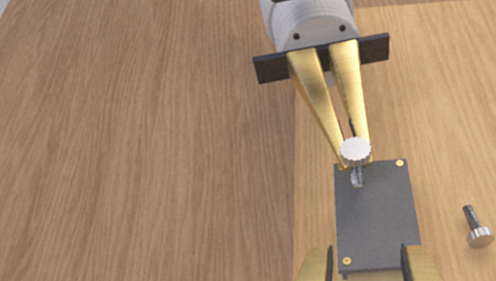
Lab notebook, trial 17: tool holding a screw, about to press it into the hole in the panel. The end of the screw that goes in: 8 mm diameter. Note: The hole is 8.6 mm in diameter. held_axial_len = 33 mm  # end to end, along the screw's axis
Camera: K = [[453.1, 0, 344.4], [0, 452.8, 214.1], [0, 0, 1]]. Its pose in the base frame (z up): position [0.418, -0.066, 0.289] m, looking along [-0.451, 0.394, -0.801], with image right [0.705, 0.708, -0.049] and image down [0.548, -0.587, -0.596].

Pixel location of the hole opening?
(357, 183)

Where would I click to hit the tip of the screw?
(357, 182)

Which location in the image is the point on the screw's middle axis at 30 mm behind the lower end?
(355, 151)

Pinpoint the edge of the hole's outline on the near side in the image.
(357, 187)

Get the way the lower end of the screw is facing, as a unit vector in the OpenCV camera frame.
[0.05, 0.57, 0.82]

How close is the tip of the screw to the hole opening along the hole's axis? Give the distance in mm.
4 mm

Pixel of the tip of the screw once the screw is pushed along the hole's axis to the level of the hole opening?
(357, 186)

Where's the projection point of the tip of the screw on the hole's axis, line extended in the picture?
(357, 179)

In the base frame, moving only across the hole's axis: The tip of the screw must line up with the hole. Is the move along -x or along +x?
-x

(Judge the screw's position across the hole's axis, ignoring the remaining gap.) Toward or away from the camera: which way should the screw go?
Away from the camera

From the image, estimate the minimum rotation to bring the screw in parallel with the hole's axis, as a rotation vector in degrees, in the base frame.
[-1, -1, 0]

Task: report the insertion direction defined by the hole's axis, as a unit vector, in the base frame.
[0.00, 0.00, -1.00]

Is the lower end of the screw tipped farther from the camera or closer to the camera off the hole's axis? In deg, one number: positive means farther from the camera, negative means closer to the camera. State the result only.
2

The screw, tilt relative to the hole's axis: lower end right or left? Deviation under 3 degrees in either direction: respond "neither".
neither

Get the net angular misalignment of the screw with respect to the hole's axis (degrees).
2 degrees
